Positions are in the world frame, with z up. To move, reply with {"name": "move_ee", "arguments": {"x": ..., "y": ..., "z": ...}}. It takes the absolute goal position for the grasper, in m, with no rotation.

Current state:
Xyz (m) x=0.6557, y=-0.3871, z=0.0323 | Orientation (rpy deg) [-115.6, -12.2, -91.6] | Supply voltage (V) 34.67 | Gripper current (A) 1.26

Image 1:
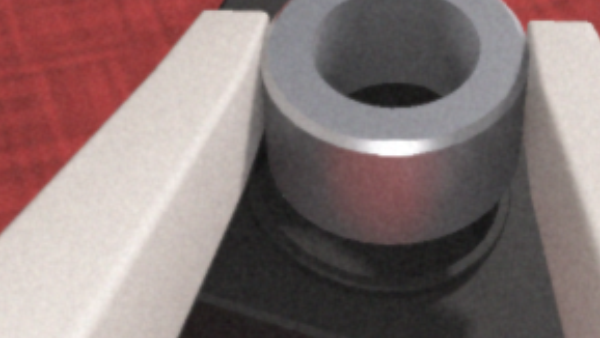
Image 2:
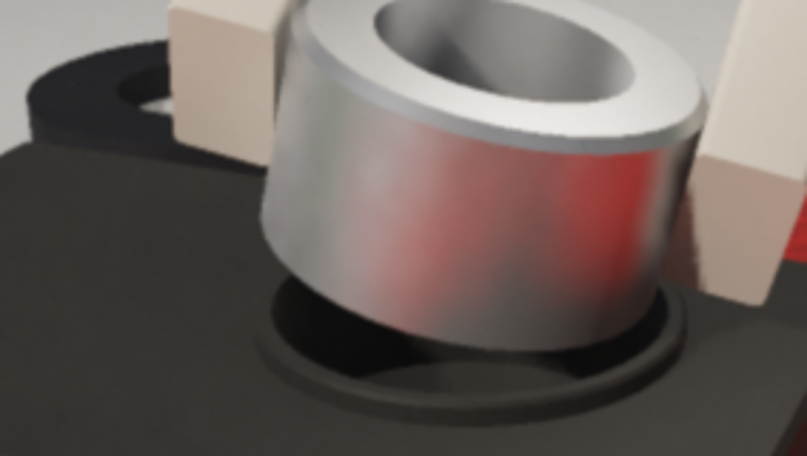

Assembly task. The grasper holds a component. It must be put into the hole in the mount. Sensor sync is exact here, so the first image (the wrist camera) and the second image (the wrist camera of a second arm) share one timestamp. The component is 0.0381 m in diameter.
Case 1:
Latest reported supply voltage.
34.67 V

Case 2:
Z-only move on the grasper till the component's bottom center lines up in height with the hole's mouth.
{"name": "move_ee", "arguments": {"x": 0.6557, "y": -0.3871, "z": 0.0258}}
